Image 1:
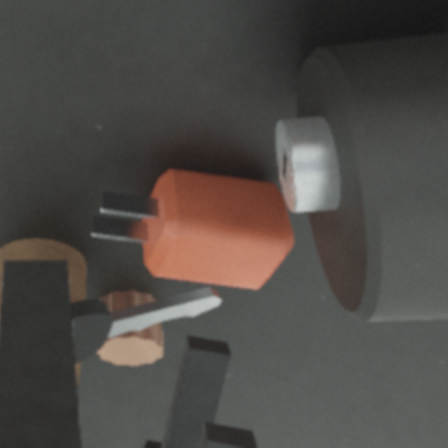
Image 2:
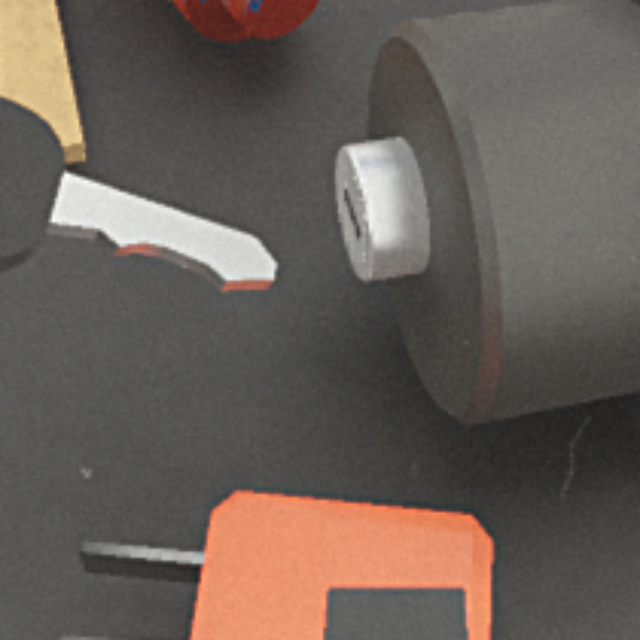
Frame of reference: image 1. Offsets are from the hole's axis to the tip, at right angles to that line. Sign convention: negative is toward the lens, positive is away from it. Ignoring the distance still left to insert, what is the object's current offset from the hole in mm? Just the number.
8.6

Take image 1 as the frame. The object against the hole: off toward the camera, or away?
away

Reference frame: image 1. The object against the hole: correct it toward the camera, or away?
toward the camera

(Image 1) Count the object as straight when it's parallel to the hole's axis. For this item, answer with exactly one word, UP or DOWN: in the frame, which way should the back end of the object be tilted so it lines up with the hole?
UP

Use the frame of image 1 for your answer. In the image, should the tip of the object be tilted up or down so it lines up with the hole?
down

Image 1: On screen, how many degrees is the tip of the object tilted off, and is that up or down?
8°, up

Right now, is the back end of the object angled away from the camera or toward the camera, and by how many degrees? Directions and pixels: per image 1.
Toward the camera, 27 degrees

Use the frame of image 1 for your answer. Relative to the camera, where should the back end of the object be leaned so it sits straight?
Away from the camera

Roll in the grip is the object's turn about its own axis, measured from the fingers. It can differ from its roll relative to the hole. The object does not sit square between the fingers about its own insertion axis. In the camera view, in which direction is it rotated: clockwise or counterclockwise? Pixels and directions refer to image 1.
Clockwise

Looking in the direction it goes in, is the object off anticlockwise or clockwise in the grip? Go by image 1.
clockwise

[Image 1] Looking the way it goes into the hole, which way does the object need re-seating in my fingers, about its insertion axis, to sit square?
Counterclockwise

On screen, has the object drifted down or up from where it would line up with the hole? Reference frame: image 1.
Down

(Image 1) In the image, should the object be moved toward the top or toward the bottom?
Top
